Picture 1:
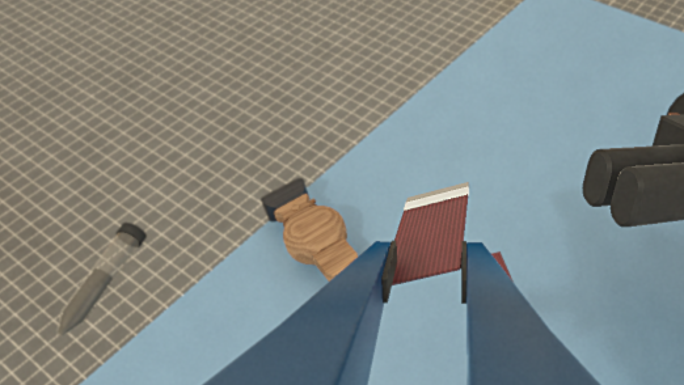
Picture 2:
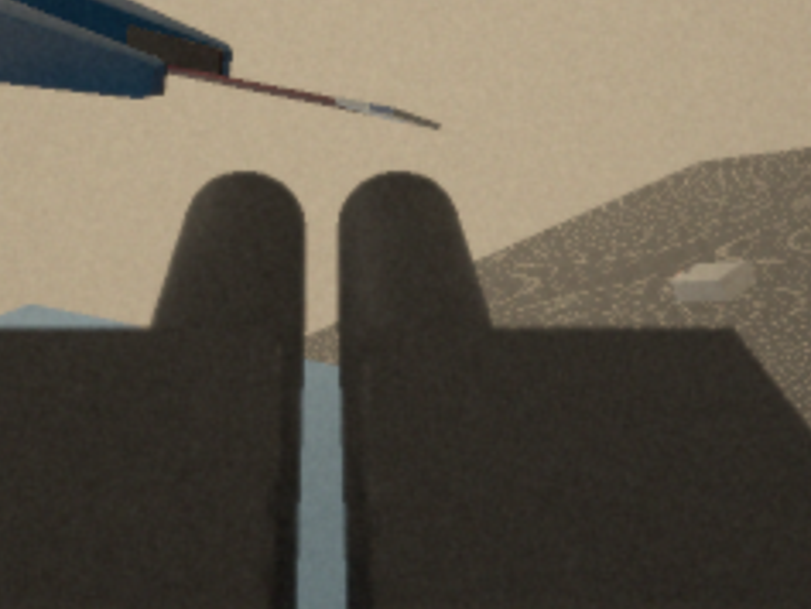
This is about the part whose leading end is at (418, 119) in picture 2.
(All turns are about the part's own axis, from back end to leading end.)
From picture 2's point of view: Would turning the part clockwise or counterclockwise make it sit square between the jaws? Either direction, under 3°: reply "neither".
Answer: counterclockwise
